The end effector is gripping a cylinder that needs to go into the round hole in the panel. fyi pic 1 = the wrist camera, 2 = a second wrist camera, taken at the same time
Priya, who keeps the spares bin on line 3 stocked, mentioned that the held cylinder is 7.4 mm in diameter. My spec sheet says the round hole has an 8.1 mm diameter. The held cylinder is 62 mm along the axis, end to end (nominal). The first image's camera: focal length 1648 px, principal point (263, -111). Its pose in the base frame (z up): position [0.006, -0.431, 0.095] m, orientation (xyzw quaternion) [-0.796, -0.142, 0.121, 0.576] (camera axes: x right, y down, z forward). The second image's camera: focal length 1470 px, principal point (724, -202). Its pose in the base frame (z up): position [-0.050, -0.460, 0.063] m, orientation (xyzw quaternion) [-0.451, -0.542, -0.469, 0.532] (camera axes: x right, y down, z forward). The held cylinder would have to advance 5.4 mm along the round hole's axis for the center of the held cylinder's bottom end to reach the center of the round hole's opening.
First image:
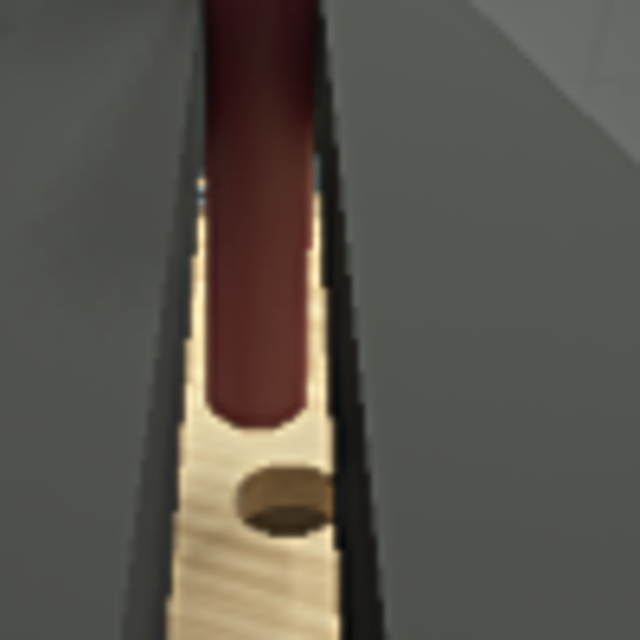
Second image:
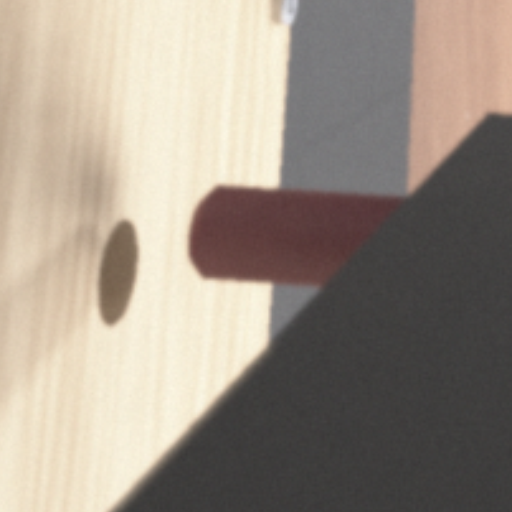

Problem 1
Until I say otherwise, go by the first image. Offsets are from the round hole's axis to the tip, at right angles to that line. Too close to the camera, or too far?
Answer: Too far.

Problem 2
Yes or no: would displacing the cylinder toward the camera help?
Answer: Yes

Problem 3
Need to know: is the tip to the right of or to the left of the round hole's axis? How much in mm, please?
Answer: left, 2 mm

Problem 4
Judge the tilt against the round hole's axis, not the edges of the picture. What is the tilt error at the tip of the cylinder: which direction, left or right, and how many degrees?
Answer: Left, 2.4°

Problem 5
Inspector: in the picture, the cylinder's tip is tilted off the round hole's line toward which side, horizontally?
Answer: Left

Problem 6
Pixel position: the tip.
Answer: (256, 410)

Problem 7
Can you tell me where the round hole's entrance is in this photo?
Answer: (288, 499)

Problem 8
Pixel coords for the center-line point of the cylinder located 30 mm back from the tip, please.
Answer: (261, 23)

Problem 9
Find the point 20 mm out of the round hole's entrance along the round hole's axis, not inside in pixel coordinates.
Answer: (281, 250)

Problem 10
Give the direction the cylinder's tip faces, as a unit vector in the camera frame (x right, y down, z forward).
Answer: [-0.01, 0.95, 0.31]

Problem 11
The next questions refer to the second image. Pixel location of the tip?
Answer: (199, 230)

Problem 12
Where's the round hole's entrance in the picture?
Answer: (118, 272)

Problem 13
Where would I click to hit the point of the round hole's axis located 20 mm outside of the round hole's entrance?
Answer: (372, 279)

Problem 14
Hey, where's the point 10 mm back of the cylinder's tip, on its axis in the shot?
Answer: (323, 238)

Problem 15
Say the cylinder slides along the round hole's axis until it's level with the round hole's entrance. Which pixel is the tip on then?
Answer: (131, 228)

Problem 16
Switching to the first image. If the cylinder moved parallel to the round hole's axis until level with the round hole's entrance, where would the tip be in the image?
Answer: (258, 473)
